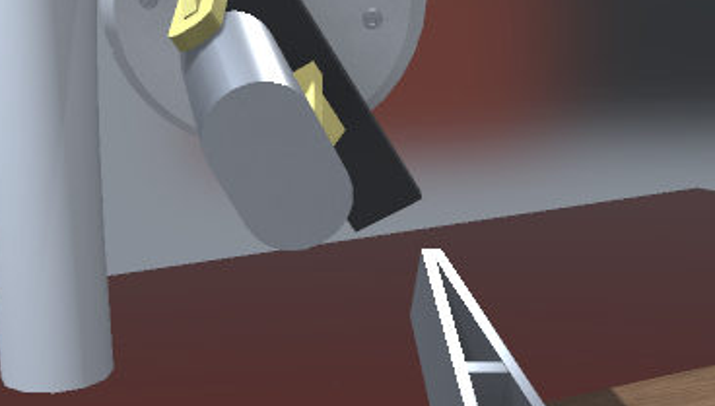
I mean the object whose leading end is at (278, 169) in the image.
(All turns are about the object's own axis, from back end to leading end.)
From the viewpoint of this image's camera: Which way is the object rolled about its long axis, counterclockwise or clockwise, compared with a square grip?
clockwise

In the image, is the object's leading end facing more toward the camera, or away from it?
toward

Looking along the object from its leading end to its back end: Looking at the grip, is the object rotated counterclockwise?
no

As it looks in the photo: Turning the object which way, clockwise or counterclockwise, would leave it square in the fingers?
counterclockwise
